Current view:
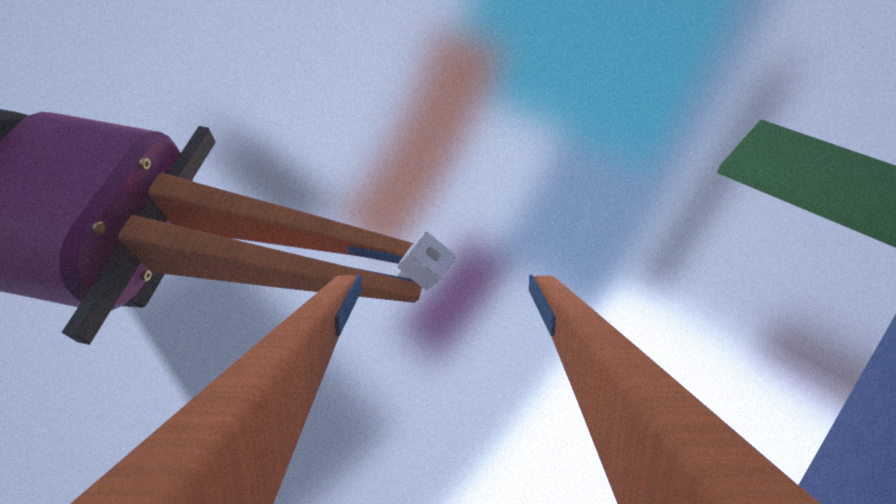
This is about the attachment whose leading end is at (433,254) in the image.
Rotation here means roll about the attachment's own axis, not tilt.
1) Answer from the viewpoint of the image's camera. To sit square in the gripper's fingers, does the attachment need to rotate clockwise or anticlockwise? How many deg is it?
18 degrees anticlockwise
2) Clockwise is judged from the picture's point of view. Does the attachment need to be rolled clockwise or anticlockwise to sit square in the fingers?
anticlockwise
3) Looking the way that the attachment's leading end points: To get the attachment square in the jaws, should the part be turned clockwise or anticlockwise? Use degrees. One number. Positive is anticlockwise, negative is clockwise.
-18
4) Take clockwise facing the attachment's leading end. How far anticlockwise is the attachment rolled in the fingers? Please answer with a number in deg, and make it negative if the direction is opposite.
-18
